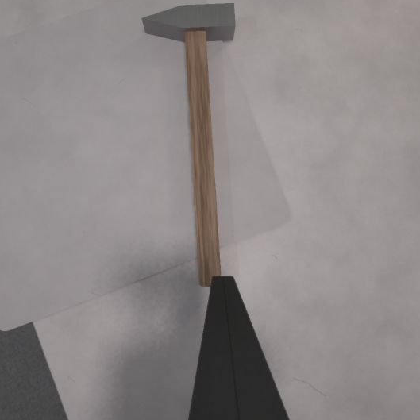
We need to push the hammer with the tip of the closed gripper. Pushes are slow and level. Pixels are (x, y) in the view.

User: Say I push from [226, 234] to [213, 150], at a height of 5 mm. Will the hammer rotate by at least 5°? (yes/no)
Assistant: no

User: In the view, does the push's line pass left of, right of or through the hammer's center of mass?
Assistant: Through it

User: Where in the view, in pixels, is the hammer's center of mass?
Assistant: [198, 43]

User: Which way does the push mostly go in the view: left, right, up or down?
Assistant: up
